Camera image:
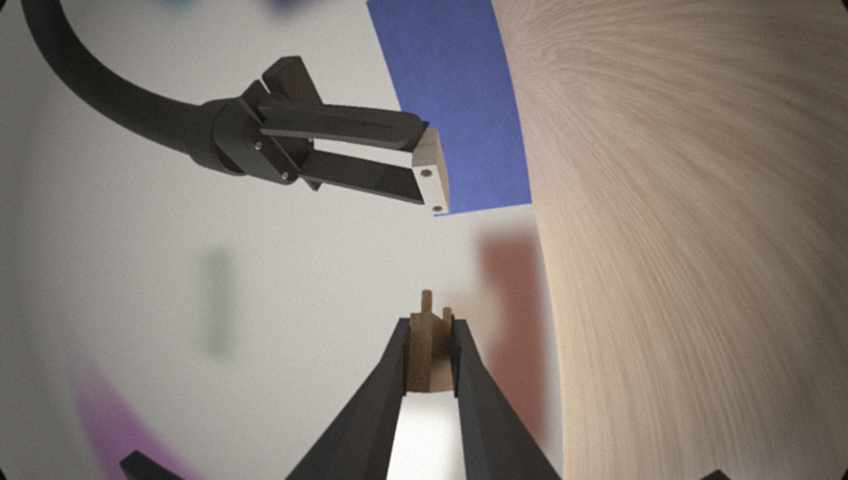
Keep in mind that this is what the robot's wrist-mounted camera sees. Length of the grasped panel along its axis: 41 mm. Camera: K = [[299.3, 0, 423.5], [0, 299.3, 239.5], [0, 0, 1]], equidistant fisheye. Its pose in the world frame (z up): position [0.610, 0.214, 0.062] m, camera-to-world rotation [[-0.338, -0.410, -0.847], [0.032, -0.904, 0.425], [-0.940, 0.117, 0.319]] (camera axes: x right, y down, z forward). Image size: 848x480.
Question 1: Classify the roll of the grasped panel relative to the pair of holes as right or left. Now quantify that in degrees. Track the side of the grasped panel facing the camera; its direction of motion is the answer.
left, 8 deg
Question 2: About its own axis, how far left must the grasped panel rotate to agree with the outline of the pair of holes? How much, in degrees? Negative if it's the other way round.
-8
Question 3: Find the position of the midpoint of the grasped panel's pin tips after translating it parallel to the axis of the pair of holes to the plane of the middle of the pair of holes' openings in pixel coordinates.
[438, 207]
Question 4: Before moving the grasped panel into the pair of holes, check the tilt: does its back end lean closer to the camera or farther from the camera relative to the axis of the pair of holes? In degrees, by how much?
closer, 1 deg
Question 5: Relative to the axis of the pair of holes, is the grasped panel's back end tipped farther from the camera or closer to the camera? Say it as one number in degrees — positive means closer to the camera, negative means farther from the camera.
+1
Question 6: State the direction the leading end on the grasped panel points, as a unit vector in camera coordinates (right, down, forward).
[0.04, -0.89, 0.45]
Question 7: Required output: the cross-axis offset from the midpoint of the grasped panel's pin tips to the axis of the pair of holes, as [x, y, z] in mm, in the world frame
[14.1, 0.0, -1.3]
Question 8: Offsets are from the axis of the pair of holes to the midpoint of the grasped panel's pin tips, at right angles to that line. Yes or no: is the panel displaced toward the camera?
No
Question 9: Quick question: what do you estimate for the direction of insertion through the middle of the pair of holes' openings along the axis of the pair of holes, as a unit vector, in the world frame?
[0.00, 1.00, 0.01]
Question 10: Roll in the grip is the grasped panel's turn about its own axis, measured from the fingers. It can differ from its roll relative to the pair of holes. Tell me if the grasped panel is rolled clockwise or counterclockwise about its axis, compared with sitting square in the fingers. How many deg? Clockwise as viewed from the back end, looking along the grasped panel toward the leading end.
counterclockwise, 19 deg
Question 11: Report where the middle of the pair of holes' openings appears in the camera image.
[432, 192]
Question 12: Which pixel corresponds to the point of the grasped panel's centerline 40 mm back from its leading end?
[435, 388]
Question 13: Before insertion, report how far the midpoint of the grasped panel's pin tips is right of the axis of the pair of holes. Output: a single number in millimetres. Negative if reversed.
+3.1
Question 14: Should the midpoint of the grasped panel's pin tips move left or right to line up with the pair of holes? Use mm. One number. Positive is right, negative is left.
-3.1
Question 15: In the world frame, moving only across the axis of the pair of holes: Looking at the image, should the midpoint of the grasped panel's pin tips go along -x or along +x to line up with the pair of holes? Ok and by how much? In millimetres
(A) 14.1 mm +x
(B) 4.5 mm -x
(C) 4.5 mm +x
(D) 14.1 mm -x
A
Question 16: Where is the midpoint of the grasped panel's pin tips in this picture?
[438, 299]
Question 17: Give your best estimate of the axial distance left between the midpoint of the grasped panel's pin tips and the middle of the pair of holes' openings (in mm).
48.9 mm
